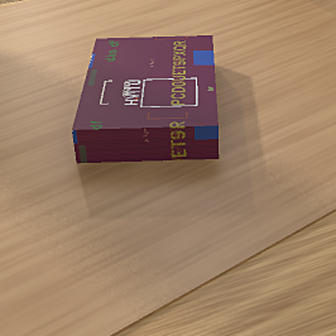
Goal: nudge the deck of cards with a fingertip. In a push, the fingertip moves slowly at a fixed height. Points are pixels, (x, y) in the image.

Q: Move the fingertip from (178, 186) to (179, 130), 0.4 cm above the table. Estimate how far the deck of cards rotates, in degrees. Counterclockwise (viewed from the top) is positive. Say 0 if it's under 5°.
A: 11

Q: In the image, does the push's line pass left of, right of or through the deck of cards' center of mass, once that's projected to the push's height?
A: Right of it

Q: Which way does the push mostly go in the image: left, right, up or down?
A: up
